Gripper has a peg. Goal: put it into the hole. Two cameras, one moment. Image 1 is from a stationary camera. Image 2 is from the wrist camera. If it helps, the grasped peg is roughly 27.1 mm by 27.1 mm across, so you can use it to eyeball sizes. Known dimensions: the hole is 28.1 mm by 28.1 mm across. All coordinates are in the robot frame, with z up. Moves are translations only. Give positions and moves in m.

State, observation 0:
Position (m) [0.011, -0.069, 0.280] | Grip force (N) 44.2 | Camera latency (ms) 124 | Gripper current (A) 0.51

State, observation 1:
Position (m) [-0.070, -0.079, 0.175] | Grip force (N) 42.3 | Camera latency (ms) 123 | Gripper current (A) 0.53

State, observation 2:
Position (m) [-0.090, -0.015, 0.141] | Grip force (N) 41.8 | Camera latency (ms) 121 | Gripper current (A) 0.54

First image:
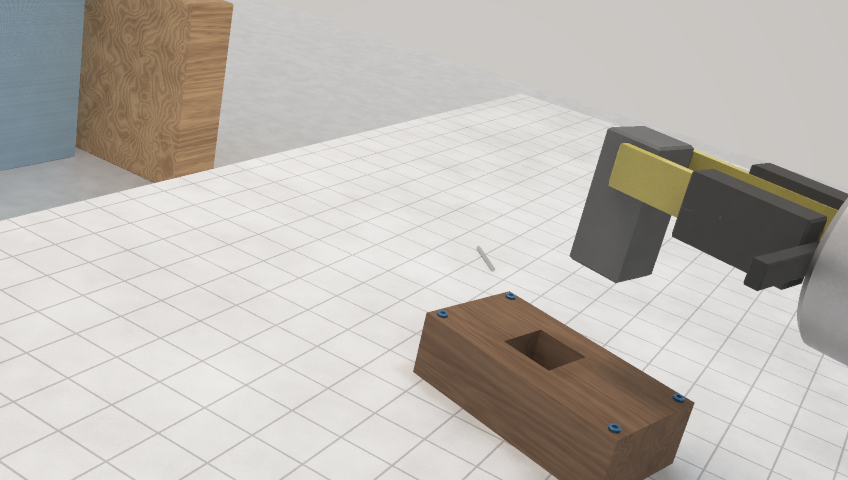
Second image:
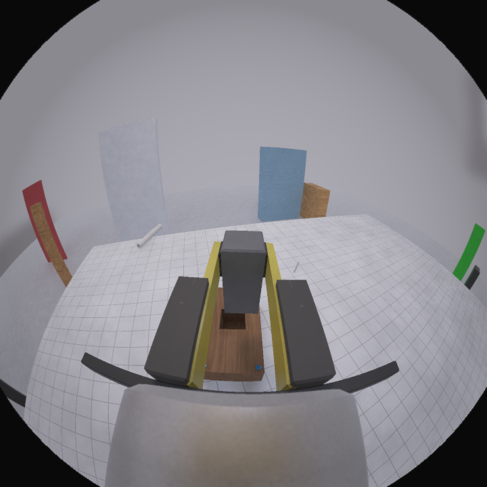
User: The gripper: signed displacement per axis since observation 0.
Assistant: [-0.101, 0.054, -0.139]

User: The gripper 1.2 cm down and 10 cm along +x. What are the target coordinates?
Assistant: [0.010, -0.015, 0.129]
